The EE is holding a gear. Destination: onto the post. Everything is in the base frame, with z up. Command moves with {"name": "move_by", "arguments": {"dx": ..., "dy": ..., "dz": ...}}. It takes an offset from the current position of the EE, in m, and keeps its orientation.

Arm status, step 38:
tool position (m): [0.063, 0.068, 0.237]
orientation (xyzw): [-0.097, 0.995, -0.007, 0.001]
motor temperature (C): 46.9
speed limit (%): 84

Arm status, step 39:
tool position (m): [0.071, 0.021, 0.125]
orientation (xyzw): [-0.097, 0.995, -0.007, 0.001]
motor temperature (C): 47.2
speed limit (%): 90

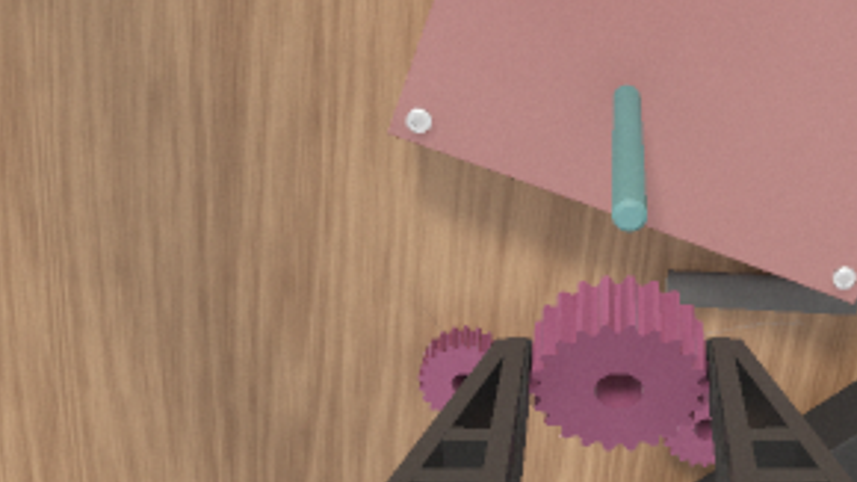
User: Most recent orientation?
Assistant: [-0.097, 0.995, -0.007, 0.001]
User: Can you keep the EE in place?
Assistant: {"name": "move_by", "arguments": {"dx": 0.000, "dy": 0.000, "dz": 0.000}}
